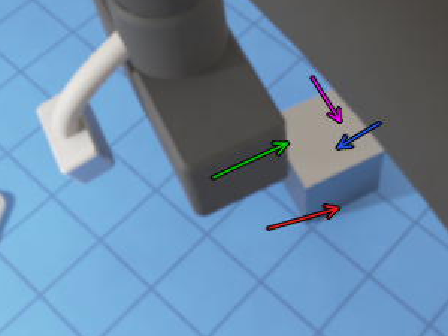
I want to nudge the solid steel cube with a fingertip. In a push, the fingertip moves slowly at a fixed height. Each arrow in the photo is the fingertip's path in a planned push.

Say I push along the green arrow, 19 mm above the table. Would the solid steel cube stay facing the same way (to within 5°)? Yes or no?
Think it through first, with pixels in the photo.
The push goes from (212, 177) to (286, 143).
In the photo, it goes mostly right.
The center of mass is at (323, 155). Projected to the push's height, it's at (323, 163).
The push's line passes above the center of mass.
Pushing right, above the center of mass, turns it clockwise.
Answer: No
